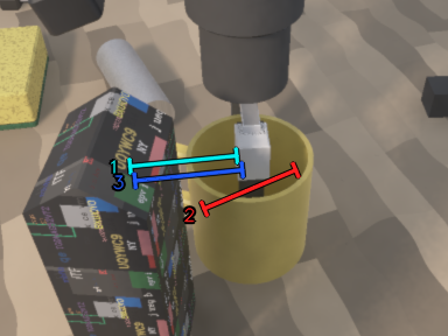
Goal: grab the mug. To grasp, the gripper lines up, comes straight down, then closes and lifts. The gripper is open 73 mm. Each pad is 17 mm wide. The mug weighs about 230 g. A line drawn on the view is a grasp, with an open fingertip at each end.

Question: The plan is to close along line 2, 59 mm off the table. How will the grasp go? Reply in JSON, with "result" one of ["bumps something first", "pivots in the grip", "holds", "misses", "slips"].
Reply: {"result": "bumps something first"}
